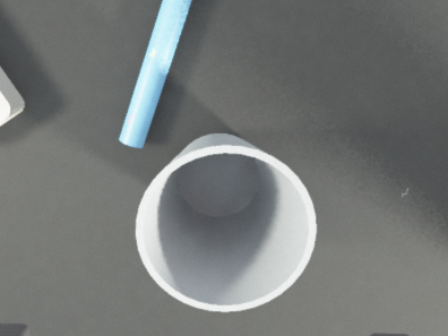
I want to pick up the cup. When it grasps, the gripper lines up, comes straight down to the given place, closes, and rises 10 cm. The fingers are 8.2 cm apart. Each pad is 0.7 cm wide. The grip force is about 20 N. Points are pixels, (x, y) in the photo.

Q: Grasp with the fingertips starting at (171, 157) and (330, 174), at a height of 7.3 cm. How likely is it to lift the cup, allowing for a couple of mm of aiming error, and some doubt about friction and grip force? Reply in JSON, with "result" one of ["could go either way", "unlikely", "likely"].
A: {"result": "unlikely"}
